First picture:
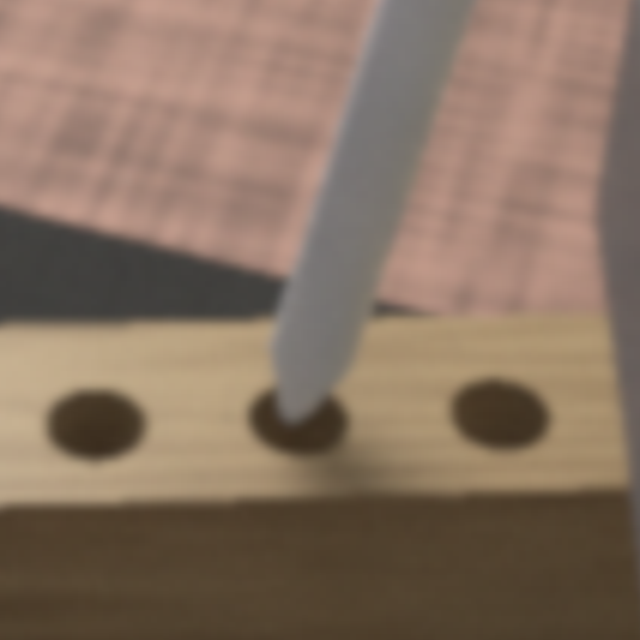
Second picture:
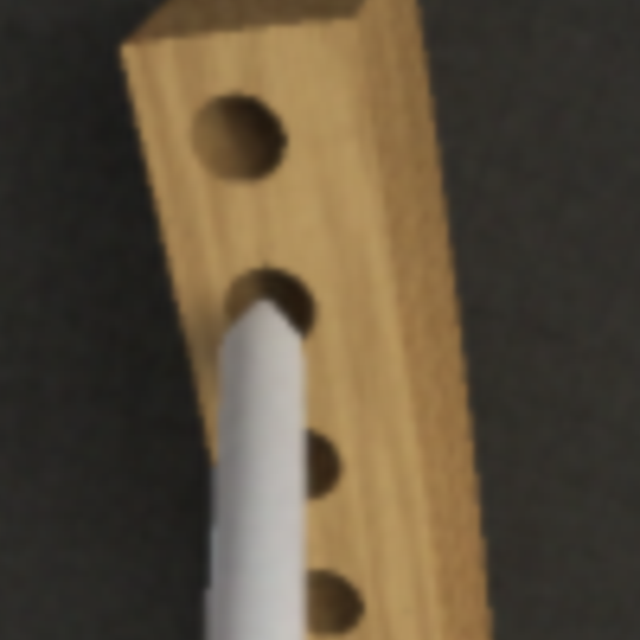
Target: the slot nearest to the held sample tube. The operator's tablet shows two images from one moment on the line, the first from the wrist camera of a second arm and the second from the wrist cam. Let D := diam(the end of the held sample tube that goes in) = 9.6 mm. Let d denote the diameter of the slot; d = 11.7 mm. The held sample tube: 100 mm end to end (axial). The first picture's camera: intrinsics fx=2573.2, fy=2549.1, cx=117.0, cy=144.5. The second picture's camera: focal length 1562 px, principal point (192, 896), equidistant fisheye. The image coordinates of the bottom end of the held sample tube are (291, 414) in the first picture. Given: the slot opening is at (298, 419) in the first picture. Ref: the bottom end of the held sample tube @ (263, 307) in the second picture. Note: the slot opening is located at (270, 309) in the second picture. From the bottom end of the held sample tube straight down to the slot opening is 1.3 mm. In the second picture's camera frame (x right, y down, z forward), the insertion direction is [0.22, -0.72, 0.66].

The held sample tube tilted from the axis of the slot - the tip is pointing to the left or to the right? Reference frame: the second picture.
left
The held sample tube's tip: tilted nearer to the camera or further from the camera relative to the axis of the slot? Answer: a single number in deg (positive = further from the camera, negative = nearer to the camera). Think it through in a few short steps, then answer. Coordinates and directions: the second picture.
If it were straight, the held sample tube would be seen about 28° from end-on
It's seen about 36° from end-on
Its back end leans 36 - 28 = 8° further from the camera, so its tip points nearer to the camera
Final answer: -8
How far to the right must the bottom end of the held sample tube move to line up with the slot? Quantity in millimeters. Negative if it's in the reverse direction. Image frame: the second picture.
0.9
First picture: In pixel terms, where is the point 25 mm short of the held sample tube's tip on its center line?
(349, 236)
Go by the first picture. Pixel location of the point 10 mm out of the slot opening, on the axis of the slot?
(303, 357)
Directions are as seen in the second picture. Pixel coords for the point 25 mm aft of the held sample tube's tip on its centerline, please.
(260, 437)
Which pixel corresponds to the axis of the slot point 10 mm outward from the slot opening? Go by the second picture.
(255, 343)
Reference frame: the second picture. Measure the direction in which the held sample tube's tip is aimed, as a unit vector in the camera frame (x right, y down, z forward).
[0.05, -0.85, 0.53]
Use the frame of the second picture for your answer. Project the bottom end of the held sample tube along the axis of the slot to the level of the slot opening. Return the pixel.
(265, 302)
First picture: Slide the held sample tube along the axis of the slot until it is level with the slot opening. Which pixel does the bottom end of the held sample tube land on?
(290, 422)
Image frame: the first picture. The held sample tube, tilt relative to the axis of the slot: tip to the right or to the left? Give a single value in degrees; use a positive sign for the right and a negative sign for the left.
-11
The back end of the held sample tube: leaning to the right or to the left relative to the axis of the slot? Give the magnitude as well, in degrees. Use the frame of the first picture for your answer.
11 degrees right
